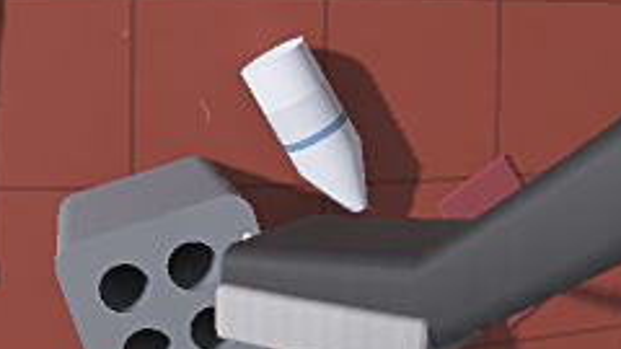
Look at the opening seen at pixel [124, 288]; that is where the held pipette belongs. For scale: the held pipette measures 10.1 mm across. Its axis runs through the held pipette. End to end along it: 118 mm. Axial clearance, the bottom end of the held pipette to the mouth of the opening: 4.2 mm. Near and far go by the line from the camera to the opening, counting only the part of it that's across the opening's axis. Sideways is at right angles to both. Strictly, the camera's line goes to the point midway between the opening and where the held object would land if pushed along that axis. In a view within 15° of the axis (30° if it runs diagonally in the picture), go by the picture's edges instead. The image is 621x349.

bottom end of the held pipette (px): (248, 237)
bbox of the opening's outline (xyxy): [98, 263, 150, 313]
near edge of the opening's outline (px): (114, 266)
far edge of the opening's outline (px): (135, 311)
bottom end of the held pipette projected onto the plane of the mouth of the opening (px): (244, 232)

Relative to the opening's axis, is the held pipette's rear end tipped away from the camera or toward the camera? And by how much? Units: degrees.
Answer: Unclear from this view: somewhere between 27° toward and 16° away. I'd look again from closer, or from another side.

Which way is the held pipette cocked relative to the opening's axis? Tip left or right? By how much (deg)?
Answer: Hard to tell from this view: probably between 22° left and 20° right. A closer look or another angle would help.

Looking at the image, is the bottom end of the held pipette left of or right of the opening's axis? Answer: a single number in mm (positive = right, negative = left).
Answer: 27

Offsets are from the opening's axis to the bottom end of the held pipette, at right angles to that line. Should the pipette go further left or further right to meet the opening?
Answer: left
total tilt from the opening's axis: 5°
